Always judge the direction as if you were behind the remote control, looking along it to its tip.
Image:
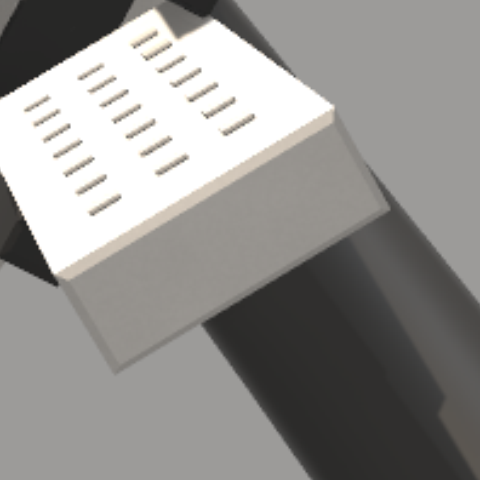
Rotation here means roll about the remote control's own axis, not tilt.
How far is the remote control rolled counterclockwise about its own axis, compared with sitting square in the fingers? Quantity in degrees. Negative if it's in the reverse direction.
32
